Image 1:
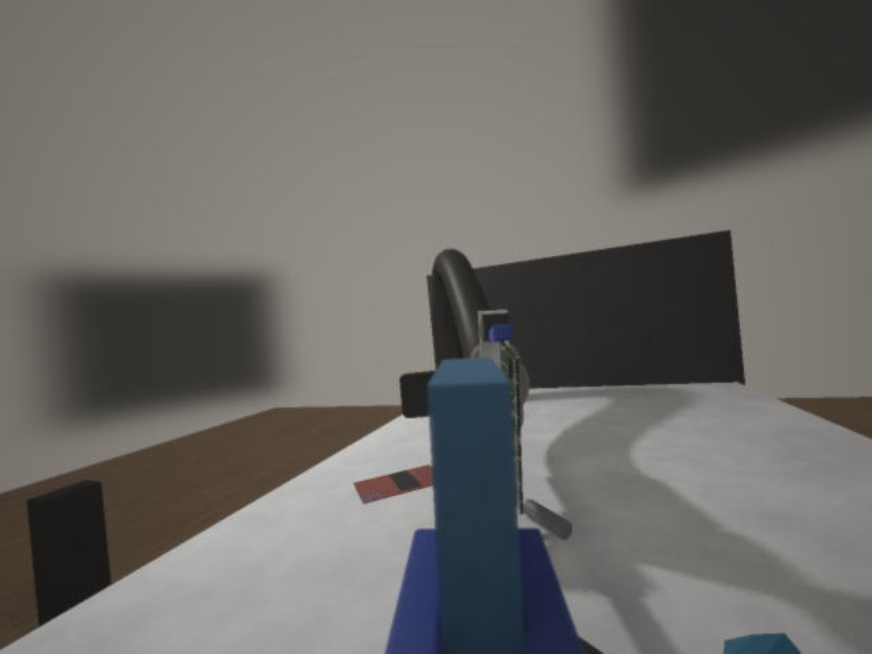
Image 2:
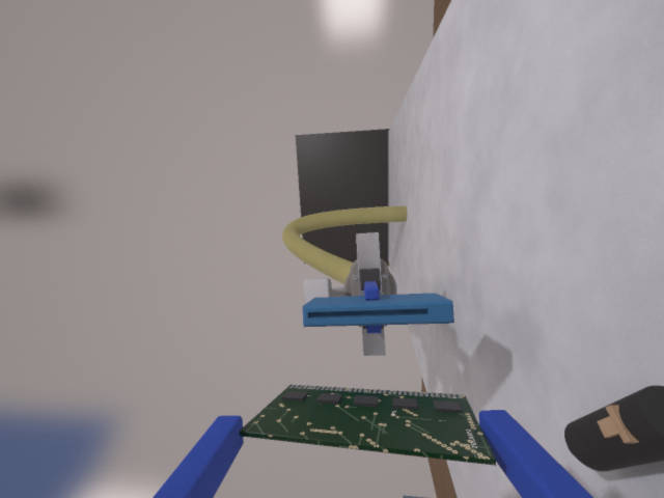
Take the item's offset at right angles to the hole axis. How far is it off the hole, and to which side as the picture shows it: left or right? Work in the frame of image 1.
21.1 mm to the right
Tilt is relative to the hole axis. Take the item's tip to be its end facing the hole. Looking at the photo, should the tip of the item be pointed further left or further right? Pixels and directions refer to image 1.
It should be pointed further left.
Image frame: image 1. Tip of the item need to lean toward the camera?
Yes
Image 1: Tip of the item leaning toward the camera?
No
